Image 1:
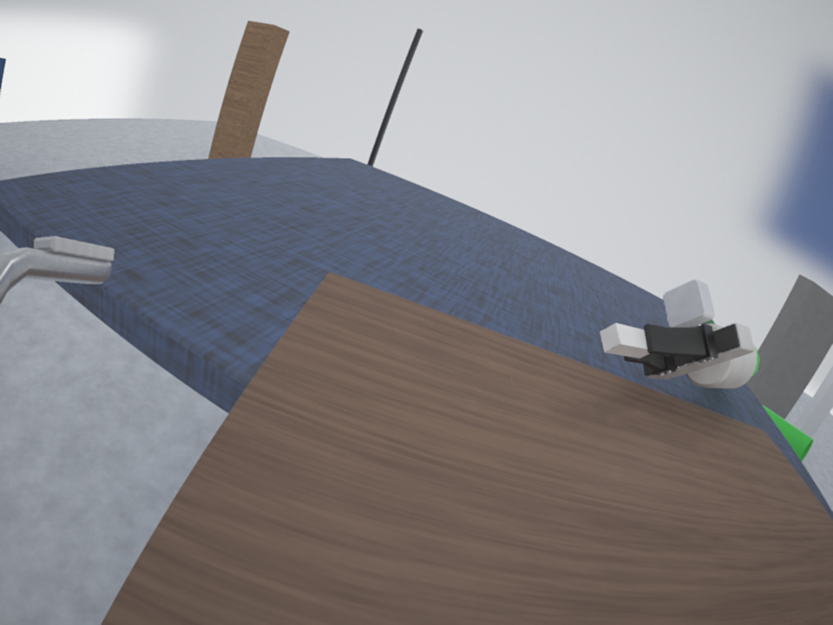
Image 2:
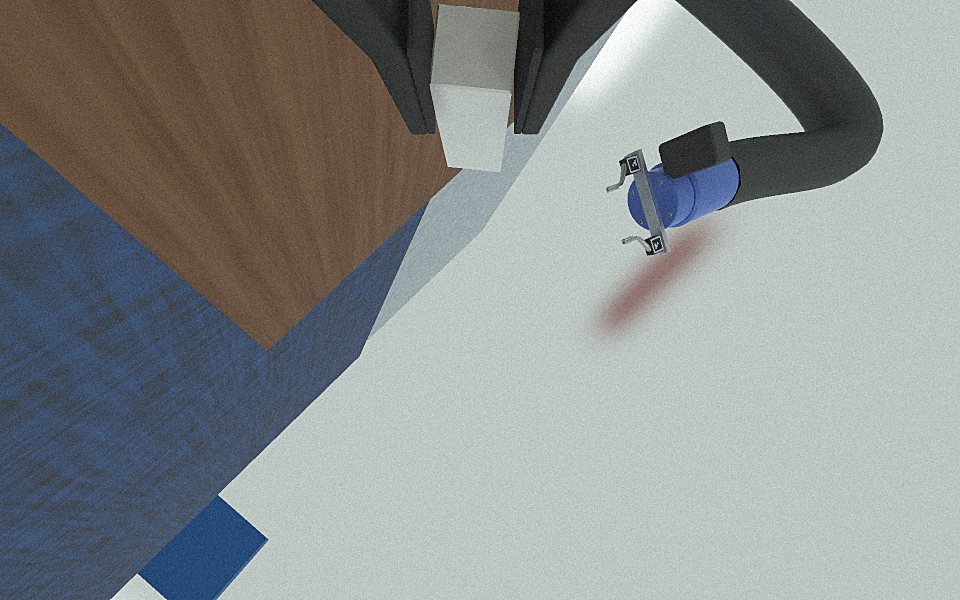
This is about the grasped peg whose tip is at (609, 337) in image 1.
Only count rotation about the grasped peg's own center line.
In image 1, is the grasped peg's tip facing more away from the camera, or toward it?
Toward
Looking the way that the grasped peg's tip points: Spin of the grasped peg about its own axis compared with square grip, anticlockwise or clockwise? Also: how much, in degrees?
6° clockwise
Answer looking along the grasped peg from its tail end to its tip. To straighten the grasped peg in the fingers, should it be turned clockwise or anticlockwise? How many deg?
6° anticlockwise
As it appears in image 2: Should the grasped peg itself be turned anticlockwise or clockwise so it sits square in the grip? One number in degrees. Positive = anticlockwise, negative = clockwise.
6
